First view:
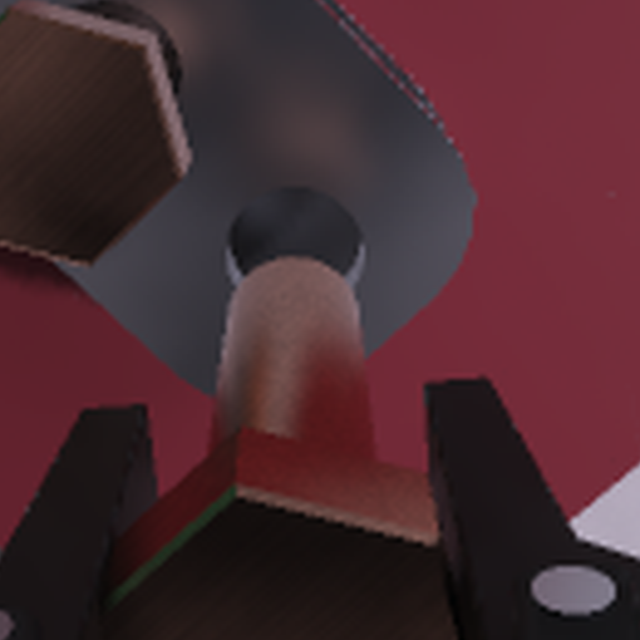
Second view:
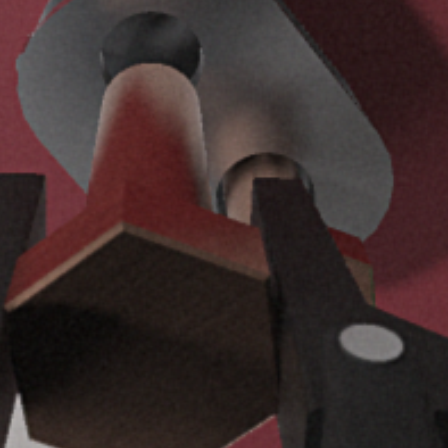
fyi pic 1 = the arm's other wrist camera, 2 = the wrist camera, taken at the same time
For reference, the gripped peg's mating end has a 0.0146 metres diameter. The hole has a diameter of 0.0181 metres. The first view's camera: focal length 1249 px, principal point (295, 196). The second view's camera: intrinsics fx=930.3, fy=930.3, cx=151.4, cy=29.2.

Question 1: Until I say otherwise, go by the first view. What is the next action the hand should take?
It's lined up and straight, so push it straight in.
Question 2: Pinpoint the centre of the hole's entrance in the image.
(294, 253)
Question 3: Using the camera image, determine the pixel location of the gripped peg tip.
(293, 319)
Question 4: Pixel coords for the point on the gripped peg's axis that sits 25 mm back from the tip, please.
(292, 416)
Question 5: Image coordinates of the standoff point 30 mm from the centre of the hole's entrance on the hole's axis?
(293, 340)
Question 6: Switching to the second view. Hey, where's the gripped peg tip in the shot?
(150, 109)
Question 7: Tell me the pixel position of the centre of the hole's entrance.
(151, 61)
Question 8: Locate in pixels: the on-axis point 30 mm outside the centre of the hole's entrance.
(150, 124)
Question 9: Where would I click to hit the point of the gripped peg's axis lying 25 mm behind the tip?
(149, 180)
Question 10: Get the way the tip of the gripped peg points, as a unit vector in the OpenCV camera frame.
[0.01, -0.27, 0.96]
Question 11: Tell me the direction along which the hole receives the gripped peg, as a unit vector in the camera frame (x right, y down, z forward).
[0.01, -0.27, 0.96]
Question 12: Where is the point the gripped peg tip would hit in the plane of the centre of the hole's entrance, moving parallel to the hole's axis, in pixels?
(151, 62)
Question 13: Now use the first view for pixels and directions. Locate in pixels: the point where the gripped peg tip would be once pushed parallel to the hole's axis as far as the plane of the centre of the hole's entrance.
(294, 253)
